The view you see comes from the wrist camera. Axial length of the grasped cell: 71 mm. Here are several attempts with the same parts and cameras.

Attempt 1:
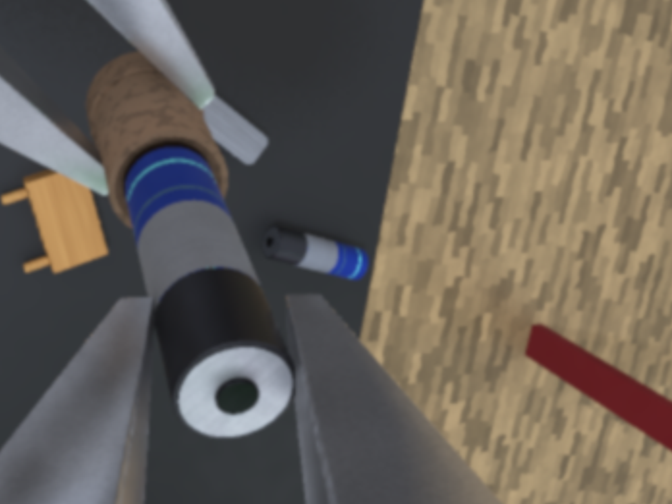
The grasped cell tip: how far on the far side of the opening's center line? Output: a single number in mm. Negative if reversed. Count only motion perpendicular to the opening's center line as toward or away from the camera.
0.0
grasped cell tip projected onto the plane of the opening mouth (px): [168, 185]

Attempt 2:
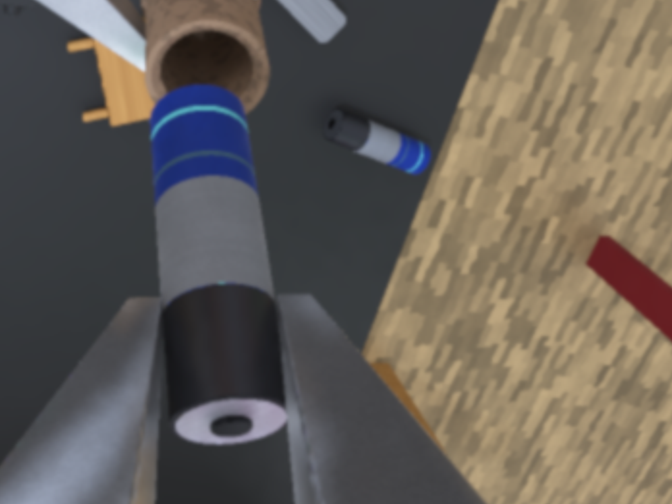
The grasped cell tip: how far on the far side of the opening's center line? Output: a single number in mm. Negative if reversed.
3.4
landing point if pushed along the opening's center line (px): [195, 89]

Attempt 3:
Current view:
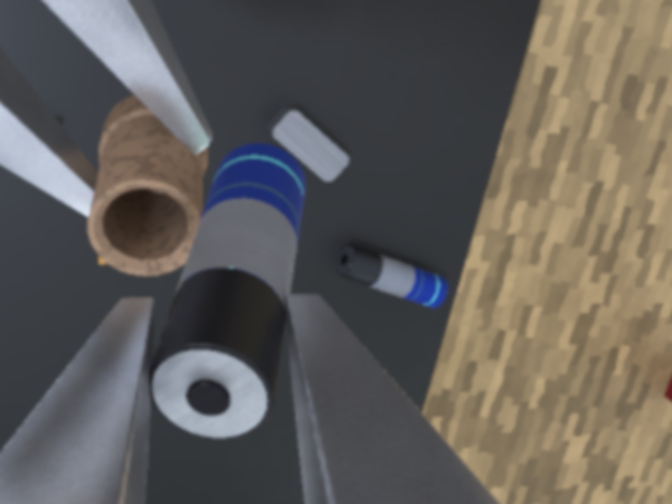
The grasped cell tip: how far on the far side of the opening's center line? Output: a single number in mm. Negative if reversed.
-16.5
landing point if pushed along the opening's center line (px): [259, 172]

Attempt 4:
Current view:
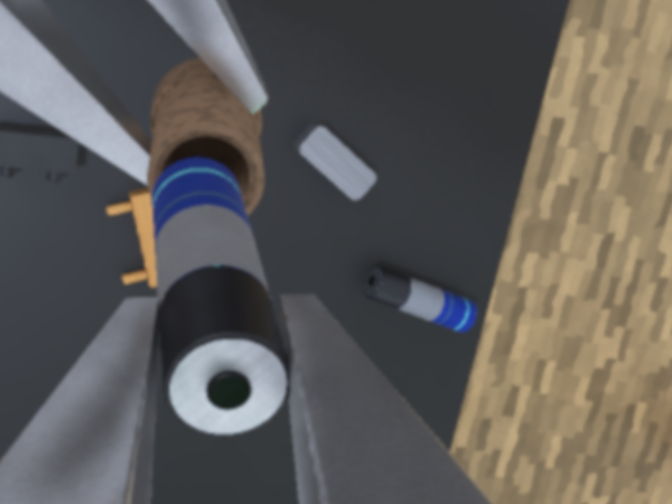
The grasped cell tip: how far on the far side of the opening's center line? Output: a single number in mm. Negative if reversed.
1.7
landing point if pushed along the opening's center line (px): [196, 186]

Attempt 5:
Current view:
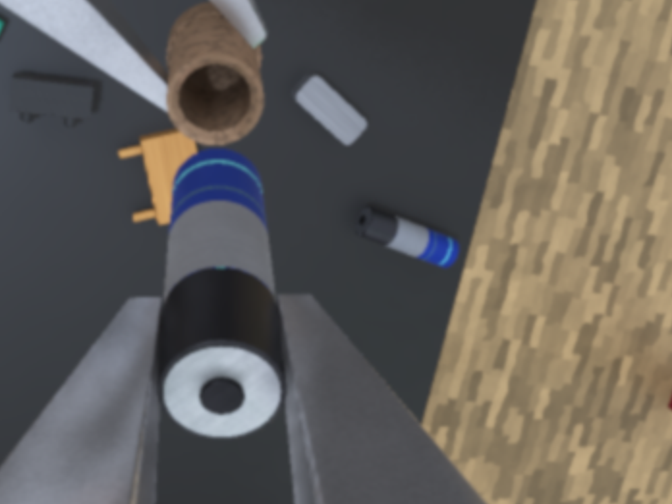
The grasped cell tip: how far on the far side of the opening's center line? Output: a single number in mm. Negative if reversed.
0.0
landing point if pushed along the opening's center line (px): [214, 101]

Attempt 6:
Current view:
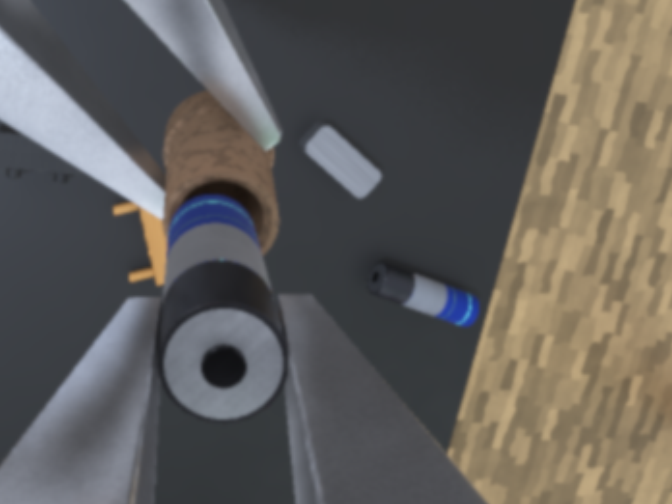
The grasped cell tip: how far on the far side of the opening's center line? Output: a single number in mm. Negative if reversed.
0.9
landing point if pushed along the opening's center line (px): [211, 226]

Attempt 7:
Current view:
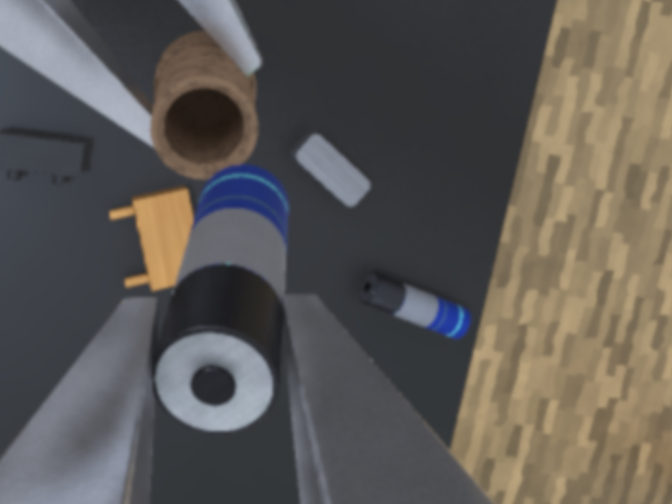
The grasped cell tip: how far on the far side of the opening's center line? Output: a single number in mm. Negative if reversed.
10.1
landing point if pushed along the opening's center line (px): [240, 163]
